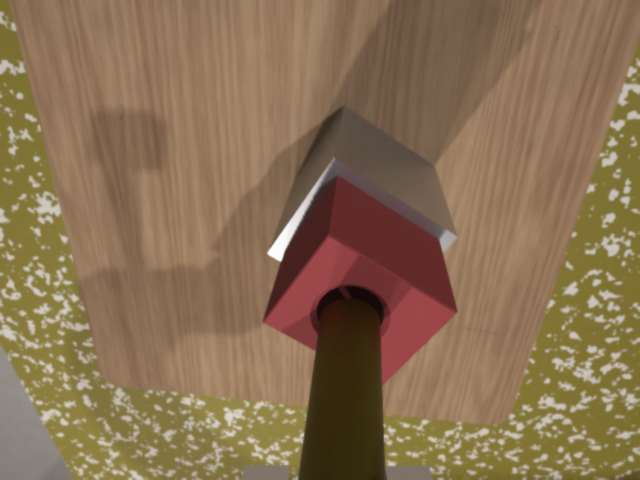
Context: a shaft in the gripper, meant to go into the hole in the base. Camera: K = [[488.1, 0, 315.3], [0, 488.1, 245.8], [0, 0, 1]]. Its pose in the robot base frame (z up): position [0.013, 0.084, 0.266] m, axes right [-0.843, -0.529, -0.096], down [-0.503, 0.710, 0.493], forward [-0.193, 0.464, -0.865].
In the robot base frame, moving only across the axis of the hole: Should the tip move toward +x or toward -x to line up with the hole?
+x

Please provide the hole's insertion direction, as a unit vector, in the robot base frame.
[0.00, 0.00, -1.00]

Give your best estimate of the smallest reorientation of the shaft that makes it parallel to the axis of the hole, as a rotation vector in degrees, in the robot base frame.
[0, 0, 0]

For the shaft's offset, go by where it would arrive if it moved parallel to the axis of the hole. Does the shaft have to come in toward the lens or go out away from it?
in

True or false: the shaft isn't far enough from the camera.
False

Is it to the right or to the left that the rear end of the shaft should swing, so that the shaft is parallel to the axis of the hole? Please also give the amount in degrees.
Left, 0.2°
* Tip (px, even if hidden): [349, 320]
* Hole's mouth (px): [349, 317]
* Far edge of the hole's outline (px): [348, 343]
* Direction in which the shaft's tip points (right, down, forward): [0.09, -0.49, 0.86]
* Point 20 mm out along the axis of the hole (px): [347, 358]
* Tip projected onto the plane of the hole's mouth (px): [349, 320]
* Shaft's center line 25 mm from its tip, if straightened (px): [346, 373]
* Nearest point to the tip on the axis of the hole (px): [349, 317]
